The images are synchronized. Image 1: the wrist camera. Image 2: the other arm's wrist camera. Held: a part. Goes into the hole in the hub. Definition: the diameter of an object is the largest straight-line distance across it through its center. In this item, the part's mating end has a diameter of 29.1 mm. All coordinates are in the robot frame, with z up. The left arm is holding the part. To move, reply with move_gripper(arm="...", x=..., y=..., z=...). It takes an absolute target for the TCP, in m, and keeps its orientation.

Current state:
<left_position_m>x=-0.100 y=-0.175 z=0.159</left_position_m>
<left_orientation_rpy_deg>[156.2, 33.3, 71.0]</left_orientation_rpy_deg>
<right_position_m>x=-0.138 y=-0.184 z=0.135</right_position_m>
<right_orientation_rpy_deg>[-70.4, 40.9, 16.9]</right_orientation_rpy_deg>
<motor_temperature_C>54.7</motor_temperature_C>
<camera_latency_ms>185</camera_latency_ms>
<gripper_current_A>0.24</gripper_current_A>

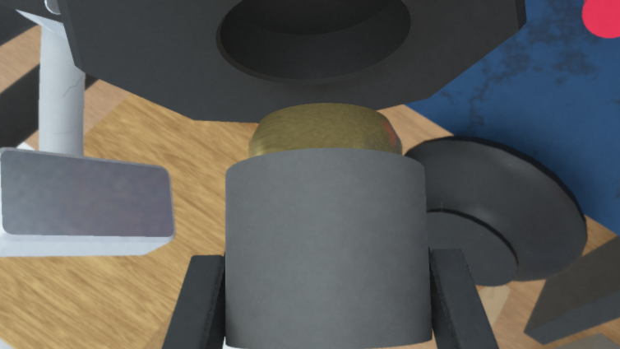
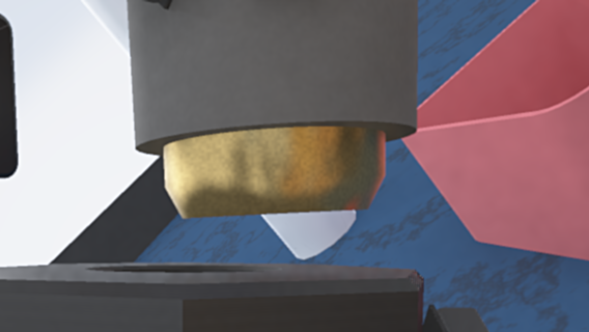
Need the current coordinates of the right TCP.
x=-0.138 y=-0.184 z=0.135
